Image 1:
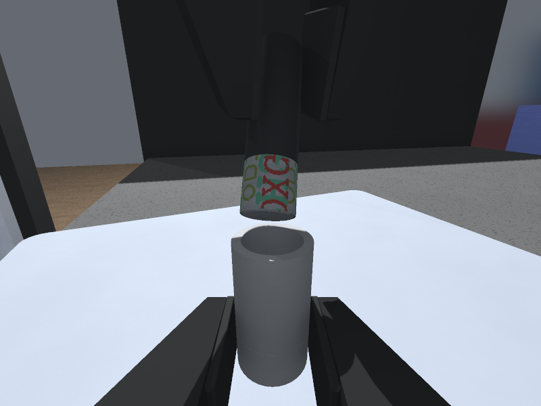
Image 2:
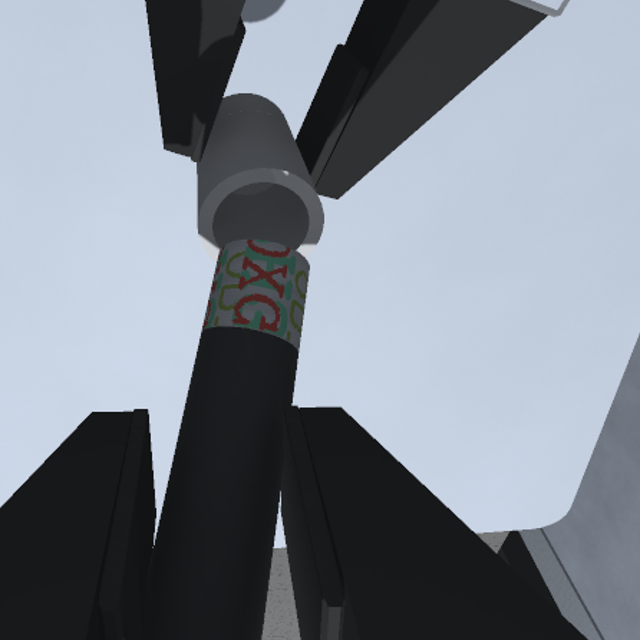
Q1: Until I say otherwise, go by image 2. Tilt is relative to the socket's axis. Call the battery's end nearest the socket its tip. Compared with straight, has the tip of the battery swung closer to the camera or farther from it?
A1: closer
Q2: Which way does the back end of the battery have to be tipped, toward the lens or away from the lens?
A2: Toward the lens
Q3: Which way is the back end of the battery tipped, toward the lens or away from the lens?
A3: Away from the lens
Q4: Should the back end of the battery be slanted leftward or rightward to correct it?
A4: It should be slanted rightward.
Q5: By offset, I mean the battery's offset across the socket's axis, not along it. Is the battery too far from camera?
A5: Yes
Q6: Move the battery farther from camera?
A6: No
